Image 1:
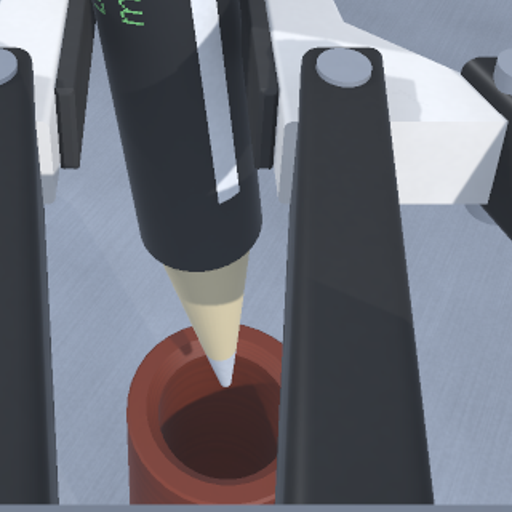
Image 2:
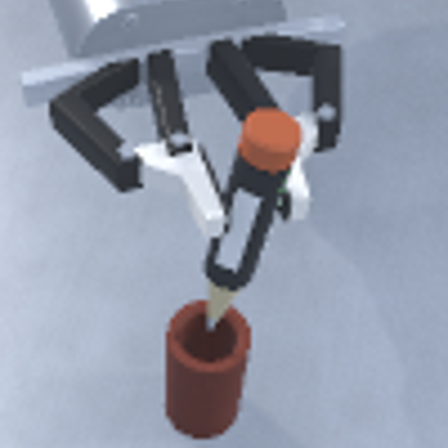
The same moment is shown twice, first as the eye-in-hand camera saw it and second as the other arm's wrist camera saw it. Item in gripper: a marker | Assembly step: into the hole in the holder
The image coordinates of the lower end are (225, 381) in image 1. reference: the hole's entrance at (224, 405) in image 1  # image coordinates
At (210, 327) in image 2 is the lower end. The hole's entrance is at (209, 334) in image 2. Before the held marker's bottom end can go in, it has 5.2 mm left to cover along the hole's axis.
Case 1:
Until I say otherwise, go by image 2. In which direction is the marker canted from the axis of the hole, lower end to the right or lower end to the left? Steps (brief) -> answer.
Lower end at (210, 327)
50 mm back along its center line: (239, 236)
If it were straight, that would be at (218, 240)
The difference has a component of 20.1 px to the right
At about 3.46 px/mm, that's 20.1 / 3.46 = 5.8 mm
Its upper end leans asin(5.8 / 50) = 7° that way, so its lower end points to the left
Final answer: left
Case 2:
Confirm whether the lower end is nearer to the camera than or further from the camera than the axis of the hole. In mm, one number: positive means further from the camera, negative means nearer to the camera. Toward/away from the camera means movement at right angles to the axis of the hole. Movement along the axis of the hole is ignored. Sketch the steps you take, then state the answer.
Image 2: lower end at (210, 327), hole at (209, 334)
Image 1: lower end at (225, 381), hole at (224, 405)
Let g be the gap along the axis, d the offset away from image 2's camera, and s the offset to the right in image 2
s ≈ 0.0 mm
In image 2 it looks 2.4 mm out along the axis: 0.5 g + 0.86 d = 2.4
In image 1 it looks 3.0 mm out along the axis: 0.53 g - 0.81 d + 0.24 s = 3.0
Solving: g = 5.3 mm, d = -0.3 mm
Final answer: -0.3
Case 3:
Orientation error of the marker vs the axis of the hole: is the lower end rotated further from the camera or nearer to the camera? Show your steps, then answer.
Lower end at (210, 327)
50 mm back along its center line: (239, 236)
If it were straight, that would be at (218, 240)
The difference has a component of 7.0 px further from the camera
At about 2.77 px/mm, that's 7.0 / 2.77 = 2.5 mm
Its upper end leans asin(2.5 / 50) = 3° that way, so its lower end points nearer to the camera
Final answer: nearer
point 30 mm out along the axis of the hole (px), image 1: (231, 267)
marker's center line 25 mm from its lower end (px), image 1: (207, 265)
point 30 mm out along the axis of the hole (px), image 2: (214, 286)
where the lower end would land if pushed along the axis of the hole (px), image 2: (209, 335)
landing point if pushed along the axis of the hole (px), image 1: (224, 403)
